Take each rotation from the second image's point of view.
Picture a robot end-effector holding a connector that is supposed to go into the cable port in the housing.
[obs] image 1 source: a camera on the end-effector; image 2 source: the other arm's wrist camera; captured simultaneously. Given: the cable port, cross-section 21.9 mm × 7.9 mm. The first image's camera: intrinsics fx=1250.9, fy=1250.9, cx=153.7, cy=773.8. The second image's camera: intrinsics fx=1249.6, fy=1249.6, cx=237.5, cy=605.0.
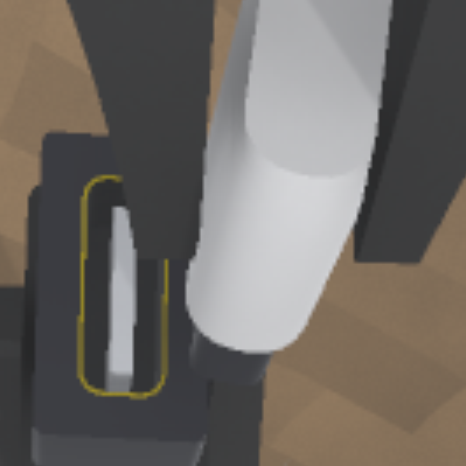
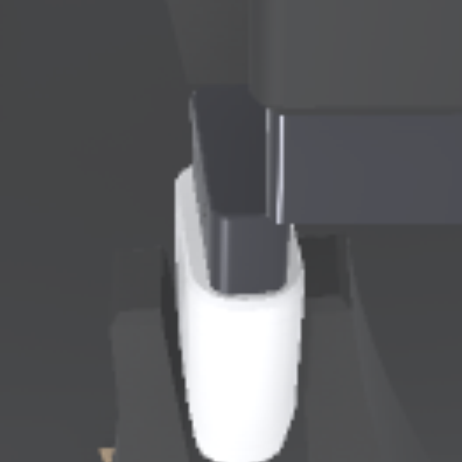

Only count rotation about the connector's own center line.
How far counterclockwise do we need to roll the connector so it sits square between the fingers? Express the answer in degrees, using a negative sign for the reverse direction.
-7
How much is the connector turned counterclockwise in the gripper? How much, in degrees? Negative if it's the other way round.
7
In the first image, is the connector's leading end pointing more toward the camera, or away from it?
Away
